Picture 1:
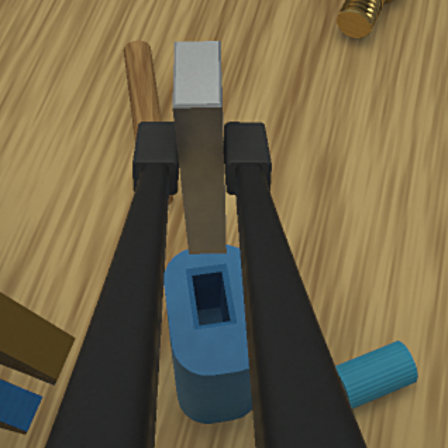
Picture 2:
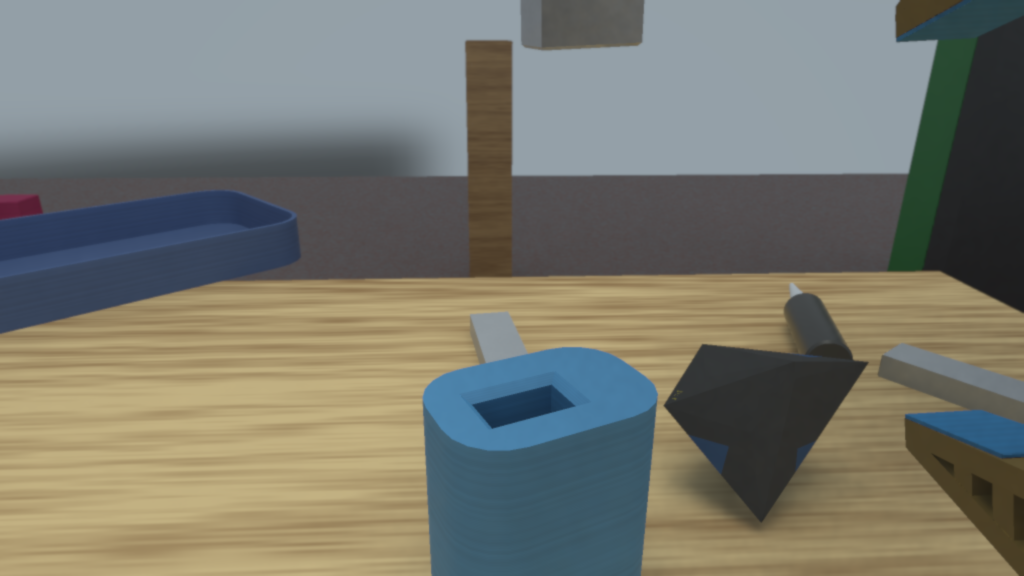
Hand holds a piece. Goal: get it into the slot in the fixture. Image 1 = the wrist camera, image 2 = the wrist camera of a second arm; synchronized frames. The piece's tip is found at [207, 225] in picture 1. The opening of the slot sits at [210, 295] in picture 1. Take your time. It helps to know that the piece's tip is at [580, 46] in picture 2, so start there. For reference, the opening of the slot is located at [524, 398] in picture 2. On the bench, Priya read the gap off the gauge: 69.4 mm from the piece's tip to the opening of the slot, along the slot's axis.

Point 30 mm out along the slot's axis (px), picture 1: [211, 258]
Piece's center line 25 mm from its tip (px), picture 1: [204, 173]
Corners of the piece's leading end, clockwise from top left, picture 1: [191, 199], [223, 198], [224, 252], [191, 253]
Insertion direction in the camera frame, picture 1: [-0.03, 0.52, 0.85]
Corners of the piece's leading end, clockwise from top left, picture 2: [525, 47], [614, 43], [637, 45], [543, 50]
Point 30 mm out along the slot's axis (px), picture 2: [526, 262]
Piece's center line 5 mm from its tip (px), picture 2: [581, 15]
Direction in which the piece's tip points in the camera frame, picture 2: [0.03, 0.92, 0.40]
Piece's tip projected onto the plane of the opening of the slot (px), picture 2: [567, 394]
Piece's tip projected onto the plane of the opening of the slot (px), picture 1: [207, 320]
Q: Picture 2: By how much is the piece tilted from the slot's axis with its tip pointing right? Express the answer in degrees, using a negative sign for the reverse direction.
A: +2
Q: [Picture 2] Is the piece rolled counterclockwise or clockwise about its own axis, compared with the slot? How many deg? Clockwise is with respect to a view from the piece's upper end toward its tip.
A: 8° clockwise
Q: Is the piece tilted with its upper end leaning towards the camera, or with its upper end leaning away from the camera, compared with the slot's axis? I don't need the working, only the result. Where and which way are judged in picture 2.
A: Towards
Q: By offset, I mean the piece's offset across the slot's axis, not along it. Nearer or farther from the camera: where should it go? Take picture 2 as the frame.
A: nearer
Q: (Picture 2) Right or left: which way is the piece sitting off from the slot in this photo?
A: right
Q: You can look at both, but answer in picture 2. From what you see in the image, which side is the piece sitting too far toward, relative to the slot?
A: The right
